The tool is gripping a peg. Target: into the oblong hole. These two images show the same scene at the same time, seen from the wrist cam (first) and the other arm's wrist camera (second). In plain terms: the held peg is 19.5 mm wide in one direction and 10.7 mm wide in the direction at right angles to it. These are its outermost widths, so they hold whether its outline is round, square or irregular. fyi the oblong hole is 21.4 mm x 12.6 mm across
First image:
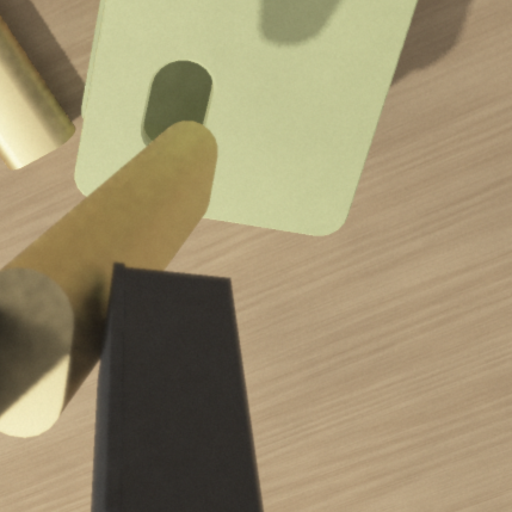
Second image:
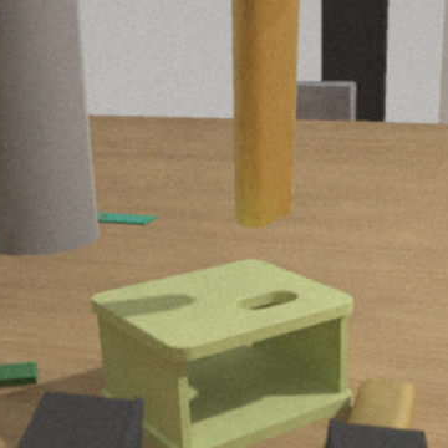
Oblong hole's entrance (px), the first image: [178, 110]
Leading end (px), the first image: [184, 173]
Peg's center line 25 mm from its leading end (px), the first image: [150, 211]
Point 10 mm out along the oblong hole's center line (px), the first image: [180, 131]
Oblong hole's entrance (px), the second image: [266, 299]
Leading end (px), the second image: [263, 213]
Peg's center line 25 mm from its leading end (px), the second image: [264, 140]
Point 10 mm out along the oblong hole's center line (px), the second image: [265, 269]
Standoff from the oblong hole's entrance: 28.2 mm
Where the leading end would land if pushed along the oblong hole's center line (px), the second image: [266, 299]
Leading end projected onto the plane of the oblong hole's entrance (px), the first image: [178, 110]
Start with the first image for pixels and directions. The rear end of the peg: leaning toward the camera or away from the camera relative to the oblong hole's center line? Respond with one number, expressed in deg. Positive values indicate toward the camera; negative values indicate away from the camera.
+15
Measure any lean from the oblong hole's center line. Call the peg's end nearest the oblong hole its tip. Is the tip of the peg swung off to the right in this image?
Yes.
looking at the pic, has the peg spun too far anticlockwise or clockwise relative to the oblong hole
anticlockwise
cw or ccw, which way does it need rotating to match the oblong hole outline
cw
